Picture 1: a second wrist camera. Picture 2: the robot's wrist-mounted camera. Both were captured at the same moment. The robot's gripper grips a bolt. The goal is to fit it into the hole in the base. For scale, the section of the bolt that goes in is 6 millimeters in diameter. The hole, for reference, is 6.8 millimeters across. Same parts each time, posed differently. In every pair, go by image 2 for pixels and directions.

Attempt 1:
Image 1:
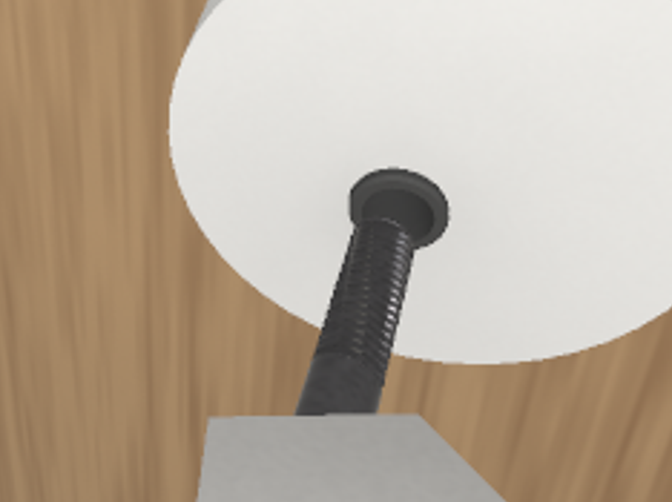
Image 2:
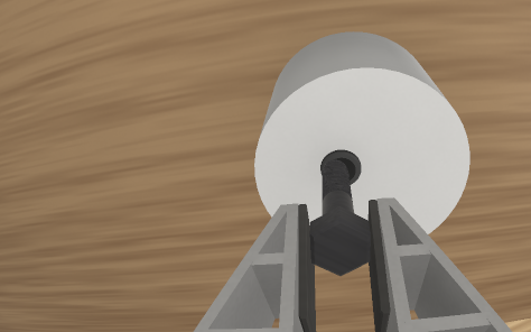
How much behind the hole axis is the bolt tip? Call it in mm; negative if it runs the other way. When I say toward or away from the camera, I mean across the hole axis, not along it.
-1
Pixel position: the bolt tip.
(335, 171)

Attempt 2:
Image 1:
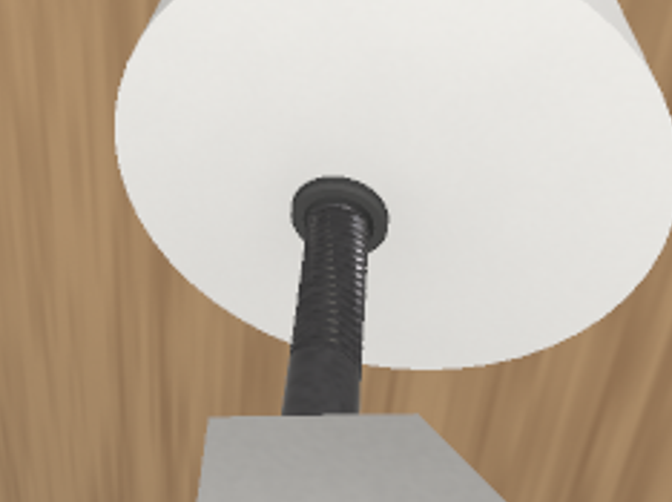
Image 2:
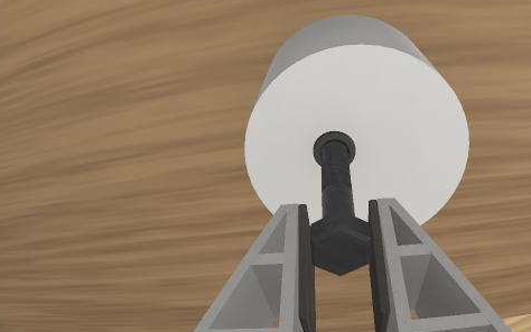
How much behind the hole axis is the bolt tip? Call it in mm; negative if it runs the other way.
0
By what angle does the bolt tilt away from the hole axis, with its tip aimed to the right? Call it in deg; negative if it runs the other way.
0
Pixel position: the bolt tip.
(334, 153)
